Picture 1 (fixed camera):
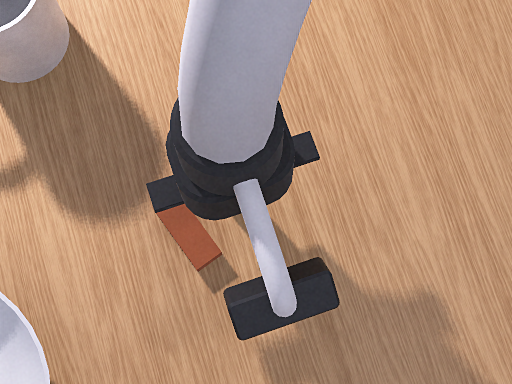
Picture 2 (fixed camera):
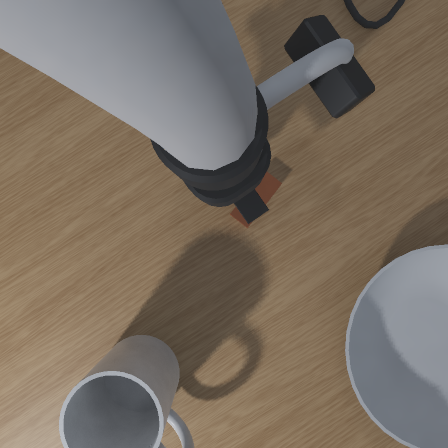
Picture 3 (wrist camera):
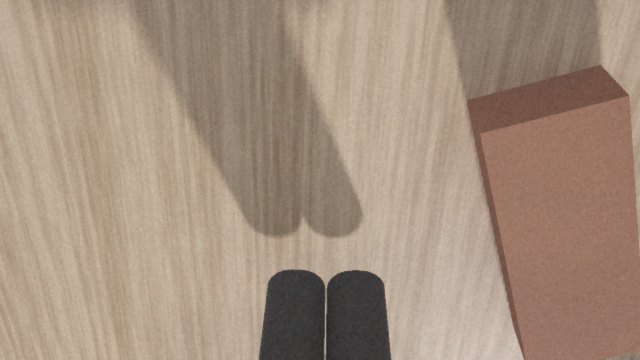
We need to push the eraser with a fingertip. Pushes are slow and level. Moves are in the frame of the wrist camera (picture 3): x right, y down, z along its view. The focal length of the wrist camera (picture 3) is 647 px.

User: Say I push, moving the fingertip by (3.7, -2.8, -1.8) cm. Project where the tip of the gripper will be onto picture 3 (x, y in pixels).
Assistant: (572, 122)

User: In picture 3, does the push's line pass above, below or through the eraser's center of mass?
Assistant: Above it

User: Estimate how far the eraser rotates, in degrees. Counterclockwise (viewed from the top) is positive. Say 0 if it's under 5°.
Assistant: -39

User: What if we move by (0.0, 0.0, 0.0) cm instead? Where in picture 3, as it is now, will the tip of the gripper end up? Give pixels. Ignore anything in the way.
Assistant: (326, 288)
